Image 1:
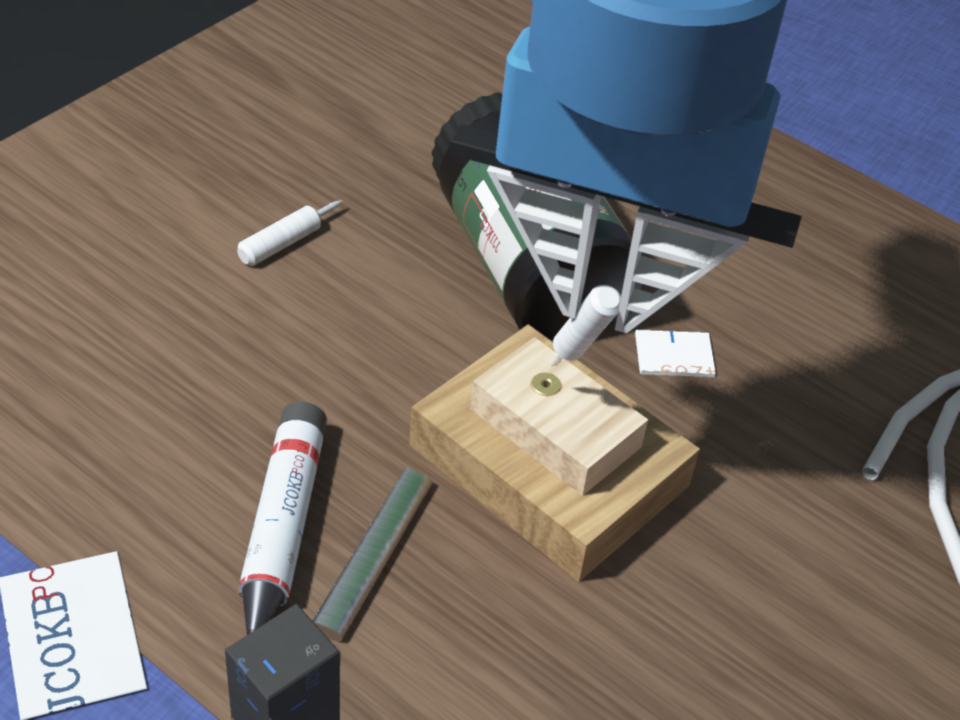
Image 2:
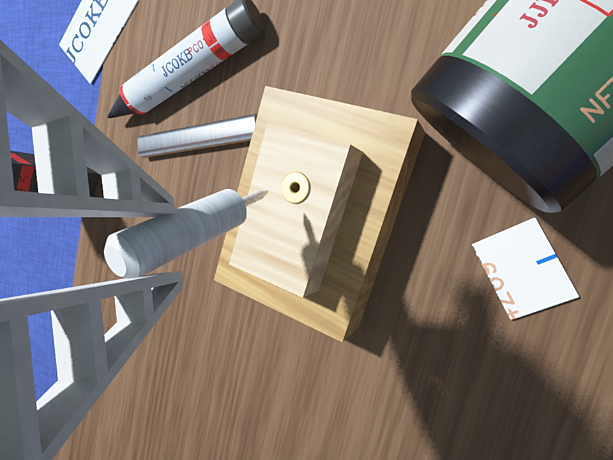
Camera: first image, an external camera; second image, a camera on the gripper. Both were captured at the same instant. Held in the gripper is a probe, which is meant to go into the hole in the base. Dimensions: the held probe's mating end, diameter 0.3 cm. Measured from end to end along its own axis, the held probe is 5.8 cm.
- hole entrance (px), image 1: (546,383)
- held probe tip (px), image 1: (551,366)
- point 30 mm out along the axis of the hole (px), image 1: (554,327)
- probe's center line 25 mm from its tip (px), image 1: (574,338)
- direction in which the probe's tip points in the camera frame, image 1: [-0.30, 0.41, 0.86]
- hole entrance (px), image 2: (294,187)
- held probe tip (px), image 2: (268,191)
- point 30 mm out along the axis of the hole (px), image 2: (250,179)
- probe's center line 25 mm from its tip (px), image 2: (216,214)
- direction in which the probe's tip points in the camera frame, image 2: [0.54, -0.36, 0.76]
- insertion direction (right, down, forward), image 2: [0.42, -0.04, 0.91]
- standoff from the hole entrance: 13.5 mm
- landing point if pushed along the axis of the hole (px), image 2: (286,193)
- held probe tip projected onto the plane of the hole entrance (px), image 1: (547,390)
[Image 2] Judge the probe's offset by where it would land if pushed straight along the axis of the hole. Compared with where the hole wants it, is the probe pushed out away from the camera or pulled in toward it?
Pushed out
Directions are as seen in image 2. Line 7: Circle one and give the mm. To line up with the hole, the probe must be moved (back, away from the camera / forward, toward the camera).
Forward, toward the camera, 3.1 mm
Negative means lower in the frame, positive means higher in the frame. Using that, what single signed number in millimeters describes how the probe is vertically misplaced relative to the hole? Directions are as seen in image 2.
-2.7 mm
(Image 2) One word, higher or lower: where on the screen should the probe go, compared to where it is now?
higher
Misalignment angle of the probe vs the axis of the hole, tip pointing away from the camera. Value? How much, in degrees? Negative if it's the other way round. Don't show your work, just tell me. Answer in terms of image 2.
-7
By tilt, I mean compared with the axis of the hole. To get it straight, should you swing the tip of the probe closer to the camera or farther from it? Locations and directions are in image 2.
farther
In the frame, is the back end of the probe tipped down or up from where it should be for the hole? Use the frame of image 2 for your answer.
down
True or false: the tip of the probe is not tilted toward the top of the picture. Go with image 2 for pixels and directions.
False
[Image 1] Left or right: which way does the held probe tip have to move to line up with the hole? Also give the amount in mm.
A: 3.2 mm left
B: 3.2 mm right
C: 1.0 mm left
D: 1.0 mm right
C
